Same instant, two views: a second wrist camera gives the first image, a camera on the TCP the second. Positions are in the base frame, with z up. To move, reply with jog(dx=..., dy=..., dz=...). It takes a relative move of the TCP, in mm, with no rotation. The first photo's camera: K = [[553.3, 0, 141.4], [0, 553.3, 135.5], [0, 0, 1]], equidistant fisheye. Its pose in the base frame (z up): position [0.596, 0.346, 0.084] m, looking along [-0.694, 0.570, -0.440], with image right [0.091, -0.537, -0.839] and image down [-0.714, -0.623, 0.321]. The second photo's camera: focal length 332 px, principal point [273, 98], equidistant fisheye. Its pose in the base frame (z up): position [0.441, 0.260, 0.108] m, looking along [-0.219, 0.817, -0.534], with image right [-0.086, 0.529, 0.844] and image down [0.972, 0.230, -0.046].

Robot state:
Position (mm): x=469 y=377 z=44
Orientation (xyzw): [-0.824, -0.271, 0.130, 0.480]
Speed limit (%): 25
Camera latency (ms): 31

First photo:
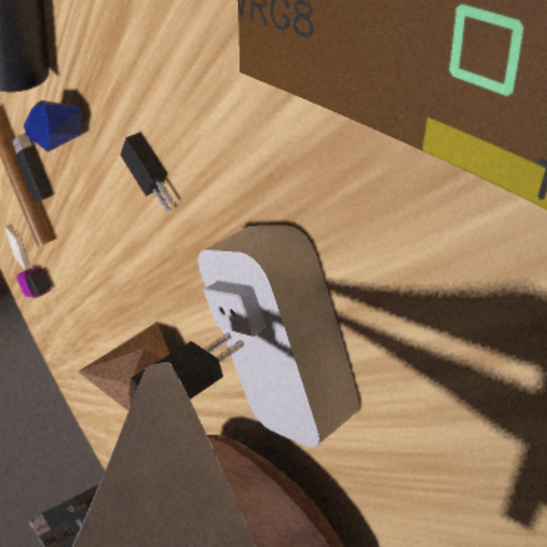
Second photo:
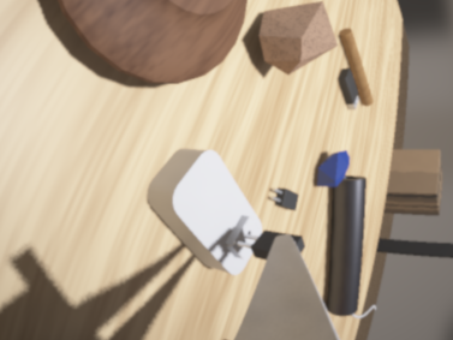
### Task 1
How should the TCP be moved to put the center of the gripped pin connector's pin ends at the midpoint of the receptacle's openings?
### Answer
jog(dx=1, dy=7, dz=-3)
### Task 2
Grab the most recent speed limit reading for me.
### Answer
25%
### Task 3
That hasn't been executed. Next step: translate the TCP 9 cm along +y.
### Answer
jog(dx=0, dy=90, dz=0)
